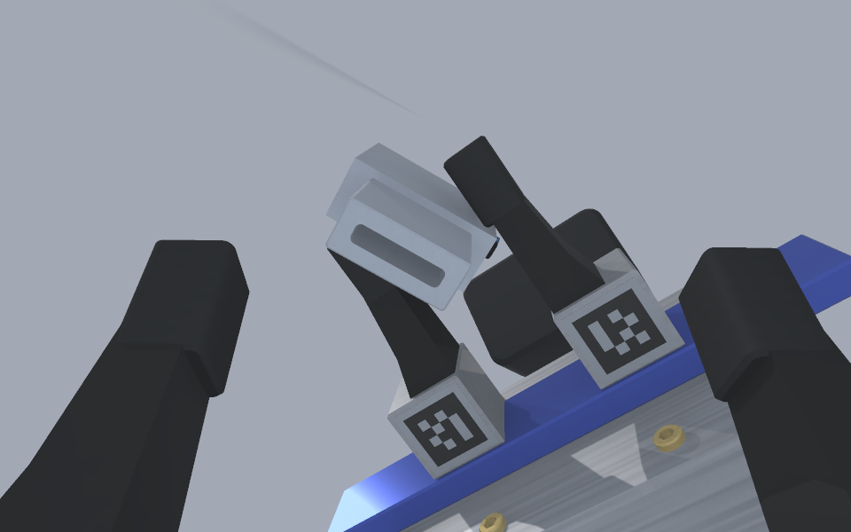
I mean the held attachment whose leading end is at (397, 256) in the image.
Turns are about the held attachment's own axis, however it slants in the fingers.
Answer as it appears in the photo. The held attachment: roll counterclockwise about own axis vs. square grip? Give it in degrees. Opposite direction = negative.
25.0
